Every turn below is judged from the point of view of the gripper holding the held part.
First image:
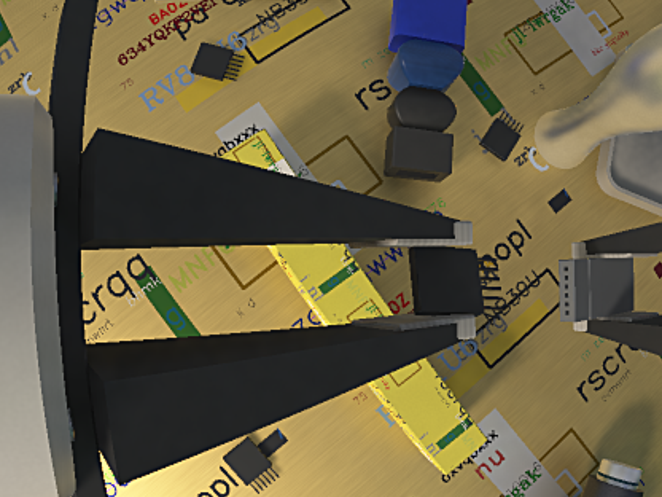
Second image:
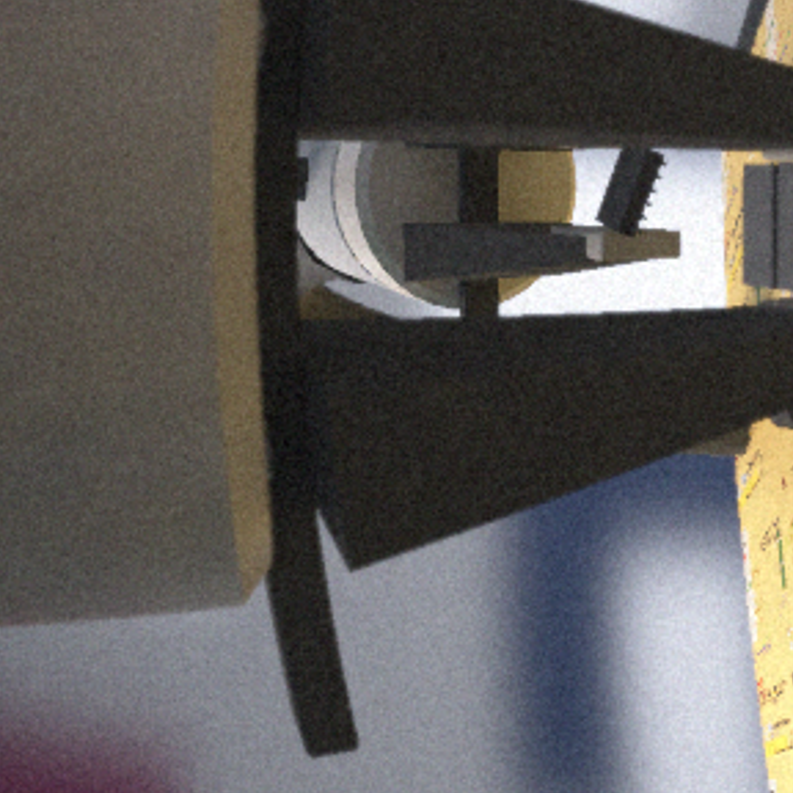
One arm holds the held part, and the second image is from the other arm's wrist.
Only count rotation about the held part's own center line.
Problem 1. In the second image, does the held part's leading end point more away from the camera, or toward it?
toward

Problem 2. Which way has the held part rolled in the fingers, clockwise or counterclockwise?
counterclockwise

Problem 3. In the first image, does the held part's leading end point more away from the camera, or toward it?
away
